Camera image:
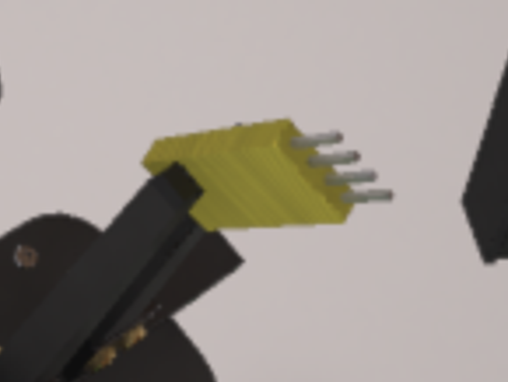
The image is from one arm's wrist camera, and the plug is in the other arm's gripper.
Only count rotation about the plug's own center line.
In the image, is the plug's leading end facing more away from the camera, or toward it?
Toward

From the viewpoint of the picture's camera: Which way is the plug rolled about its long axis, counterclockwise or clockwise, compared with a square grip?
Counterclockwise
